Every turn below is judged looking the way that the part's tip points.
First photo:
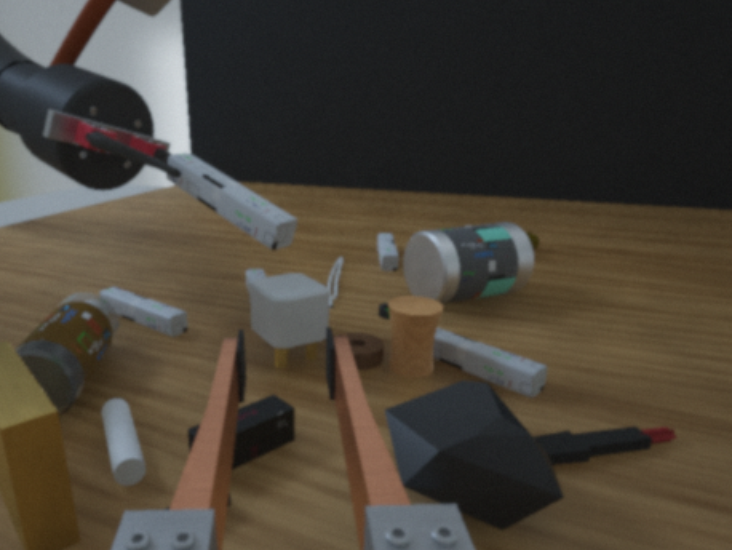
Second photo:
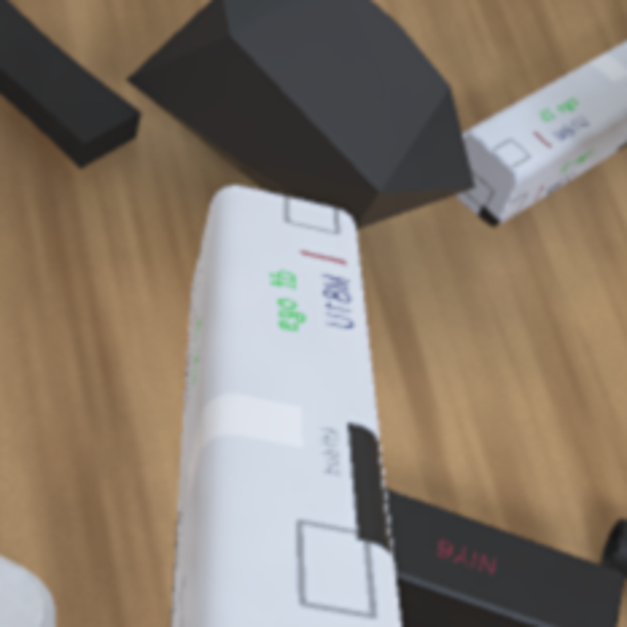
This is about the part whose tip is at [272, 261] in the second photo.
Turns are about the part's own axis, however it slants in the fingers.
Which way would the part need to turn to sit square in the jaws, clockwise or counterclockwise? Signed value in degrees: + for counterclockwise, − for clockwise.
16
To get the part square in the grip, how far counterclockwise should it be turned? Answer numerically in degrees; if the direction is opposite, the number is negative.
16
